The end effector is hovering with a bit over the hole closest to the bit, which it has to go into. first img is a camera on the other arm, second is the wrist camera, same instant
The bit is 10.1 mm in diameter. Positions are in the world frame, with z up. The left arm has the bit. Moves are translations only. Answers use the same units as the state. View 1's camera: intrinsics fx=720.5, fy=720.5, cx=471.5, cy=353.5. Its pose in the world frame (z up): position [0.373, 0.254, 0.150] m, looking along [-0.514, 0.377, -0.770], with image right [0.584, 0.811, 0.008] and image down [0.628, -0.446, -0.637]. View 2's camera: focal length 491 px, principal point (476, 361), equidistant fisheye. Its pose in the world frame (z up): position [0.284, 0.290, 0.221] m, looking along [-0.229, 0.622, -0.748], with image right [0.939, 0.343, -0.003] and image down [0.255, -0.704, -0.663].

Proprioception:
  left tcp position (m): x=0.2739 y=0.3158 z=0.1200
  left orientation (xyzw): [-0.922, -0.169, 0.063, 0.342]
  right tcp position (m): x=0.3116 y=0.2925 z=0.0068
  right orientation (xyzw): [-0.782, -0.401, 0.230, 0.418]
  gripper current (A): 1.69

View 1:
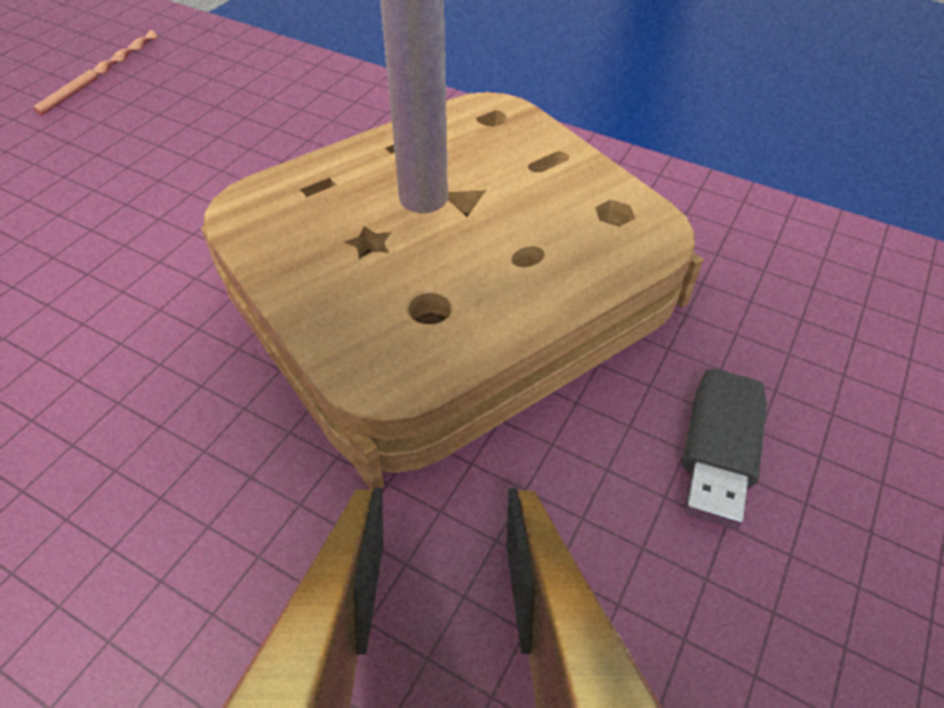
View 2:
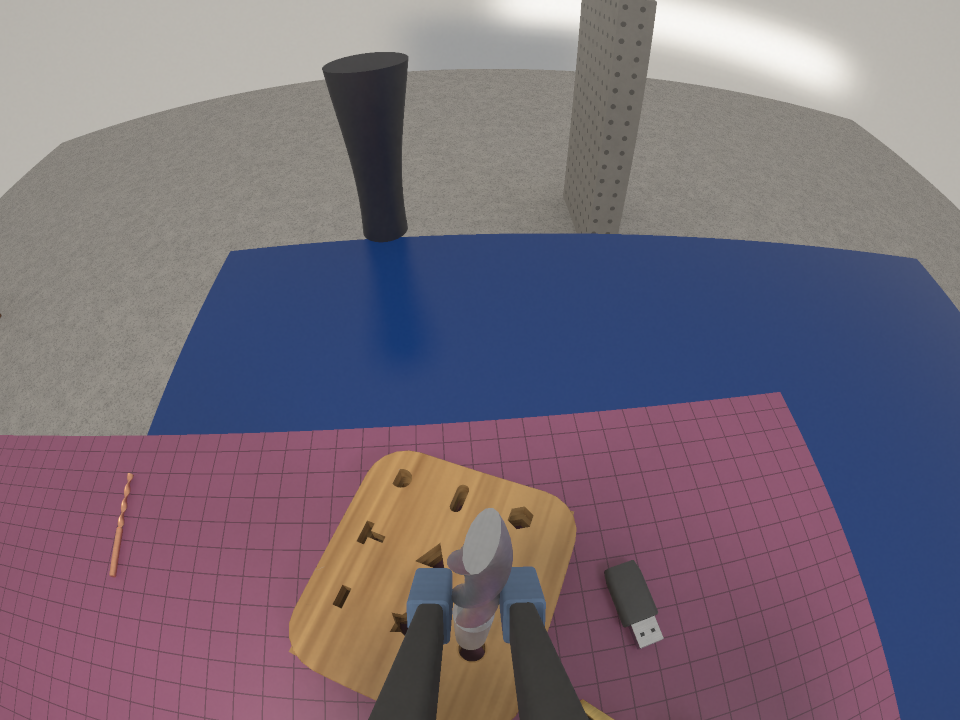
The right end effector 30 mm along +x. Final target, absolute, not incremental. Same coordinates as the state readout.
x=0.3416 y=0.2925 z=0.0068
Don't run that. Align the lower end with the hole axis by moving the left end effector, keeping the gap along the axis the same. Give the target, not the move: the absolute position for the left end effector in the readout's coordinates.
x=0.2739 y=0.3158 z=0.1200
